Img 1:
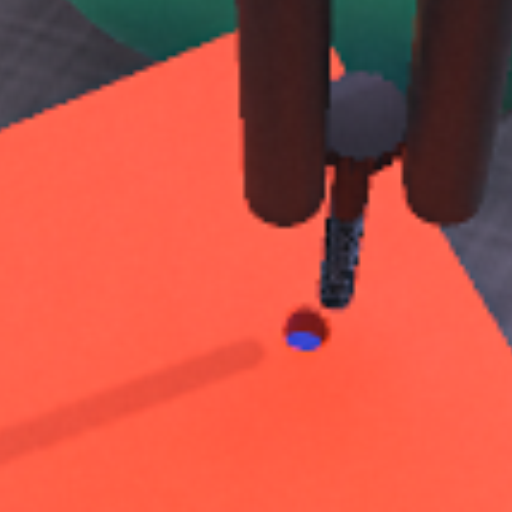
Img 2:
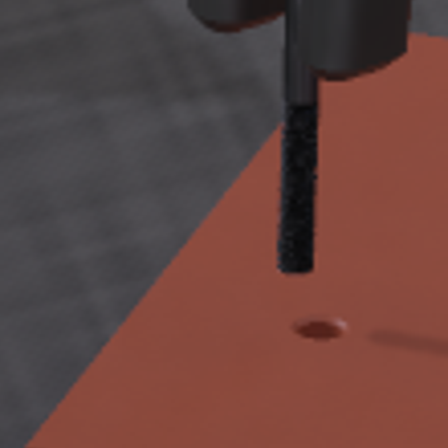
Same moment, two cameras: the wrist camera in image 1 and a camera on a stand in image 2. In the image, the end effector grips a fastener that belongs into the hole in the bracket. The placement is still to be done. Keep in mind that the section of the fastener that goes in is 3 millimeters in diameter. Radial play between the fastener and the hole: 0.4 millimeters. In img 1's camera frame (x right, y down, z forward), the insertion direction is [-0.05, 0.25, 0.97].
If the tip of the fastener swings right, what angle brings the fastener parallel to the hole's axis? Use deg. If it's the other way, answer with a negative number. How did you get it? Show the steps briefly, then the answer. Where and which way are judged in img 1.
Tip at (335, 295)
20 mm back along its center line: (353, 166)
If it were straight, that would be at (353, 166)
The difference has a component of 0.0 px left
At about 13.61 px/mm, that's 0.0 / 13.61 = 0.0 mm
Its tail end leans asin(0.0 / 20) = 0° that way
Answer: 0

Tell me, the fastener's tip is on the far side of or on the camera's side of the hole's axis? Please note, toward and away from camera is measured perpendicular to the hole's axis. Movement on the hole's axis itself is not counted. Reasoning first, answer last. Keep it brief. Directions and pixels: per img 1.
Img 1: tip at (335, 295), hole at (305, 328)
Img 2: tip at (295, 268), hole at (320, 327)
Let g be the gap along the axis, d the offset away from img 1's camera, and s the offset to the right in img 1
s ≈ 2.1 mm
In img 1 it looks 2.9 mm out along the axis: 0.46 g + 0.89 d - 0.01 s = 2.9
In img 2 it looks 4.6 mm out along the axis: 0.91 g - 0.27 d + 0.32 s = 4.6
Solving: g = 4.6 mm, d = 0.9 mm
Answer: Far side

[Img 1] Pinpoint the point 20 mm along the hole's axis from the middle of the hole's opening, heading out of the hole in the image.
(319, 206)

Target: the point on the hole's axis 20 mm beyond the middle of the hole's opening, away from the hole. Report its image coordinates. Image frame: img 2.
(328, 91)

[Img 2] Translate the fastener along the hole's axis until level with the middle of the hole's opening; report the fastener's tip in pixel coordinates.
(293, 321)

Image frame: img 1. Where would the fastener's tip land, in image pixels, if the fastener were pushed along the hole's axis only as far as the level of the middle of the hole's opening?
(331, 321)

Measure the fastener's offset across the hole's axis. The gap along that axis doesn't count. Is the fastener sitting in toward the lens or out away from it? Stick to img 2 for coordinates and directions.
out
